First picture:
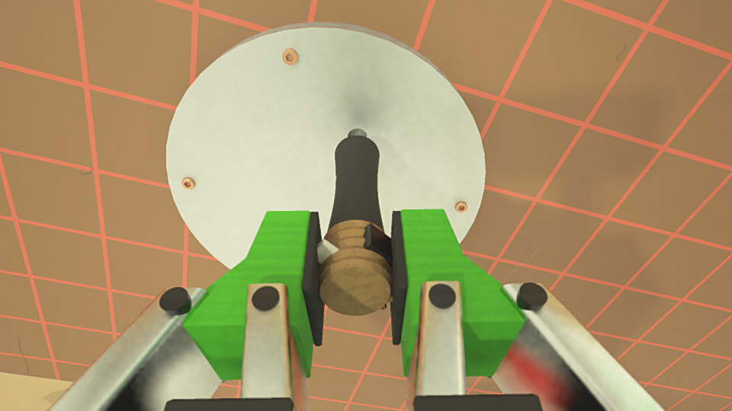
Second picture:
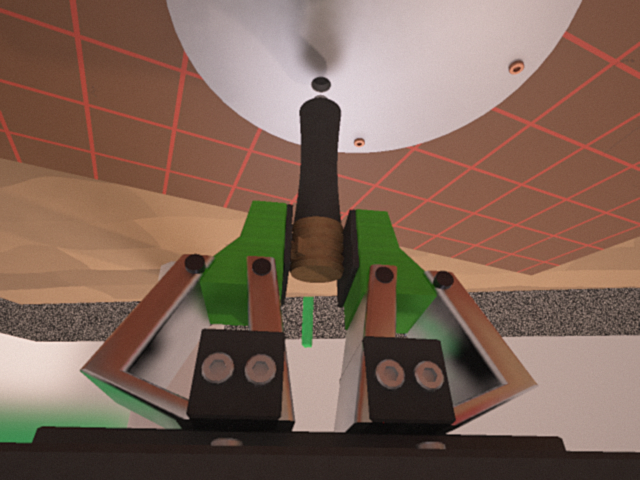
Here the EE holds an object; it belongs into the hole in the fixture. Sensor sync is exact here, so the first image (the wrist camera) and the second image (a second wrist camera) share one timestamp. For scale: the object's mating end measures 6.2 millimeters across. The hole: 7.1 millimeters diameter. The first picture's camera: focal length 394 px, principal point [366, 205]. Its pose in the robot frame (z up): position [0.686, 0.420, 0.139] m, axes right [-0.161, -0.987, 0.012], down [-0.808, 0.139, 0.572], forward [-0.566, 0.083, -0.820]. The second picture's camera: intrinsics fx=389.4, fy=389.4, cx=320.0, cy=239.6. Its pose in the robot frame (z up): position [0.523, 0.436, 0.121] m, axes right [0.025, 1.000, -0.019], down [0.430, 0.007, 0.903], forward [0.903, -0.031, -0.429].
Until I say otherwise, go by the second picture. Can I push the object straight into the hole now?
Yes. It's lined up and straight, so push it straight in.
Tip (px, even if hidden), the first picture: [357, 148]
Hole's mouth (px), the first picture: [357, 138]
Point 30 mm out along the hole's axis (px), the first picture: [356, 182]
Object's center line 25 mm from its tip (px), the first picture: [356, 187]
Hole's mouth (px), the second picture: [321, 84]
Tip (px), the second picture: [320, 101]
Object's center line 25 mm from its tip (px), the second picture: [319, 158]
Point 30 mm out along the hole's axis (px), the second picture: [319, 151]
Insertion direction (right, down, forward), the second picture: [0.02, -0.90, 0.43]
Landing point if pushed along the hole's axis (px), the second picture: [321, 84]
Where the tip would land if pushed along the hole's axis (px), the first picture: [357, 138]
